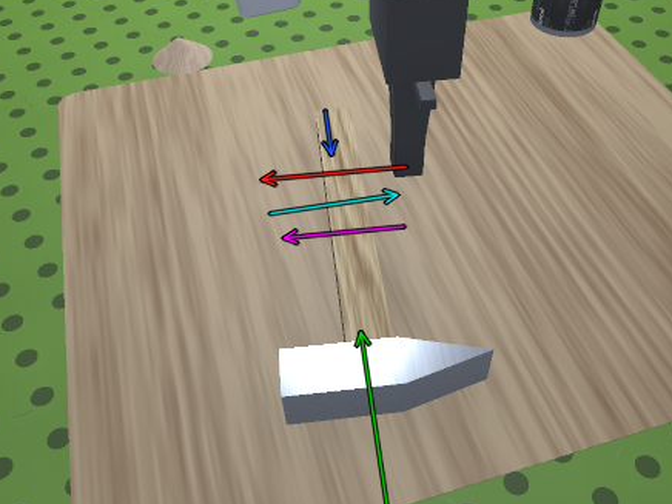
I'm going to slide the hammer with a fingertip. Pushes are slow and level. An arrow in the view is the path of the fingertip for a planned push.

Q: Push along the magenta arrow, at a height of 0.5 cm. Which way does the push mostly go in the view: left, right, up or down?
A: left

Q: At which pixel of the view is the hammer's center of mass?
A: (364, 356)

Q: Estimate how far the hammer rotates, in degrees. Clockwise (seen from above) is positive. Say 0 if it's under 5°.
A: -33
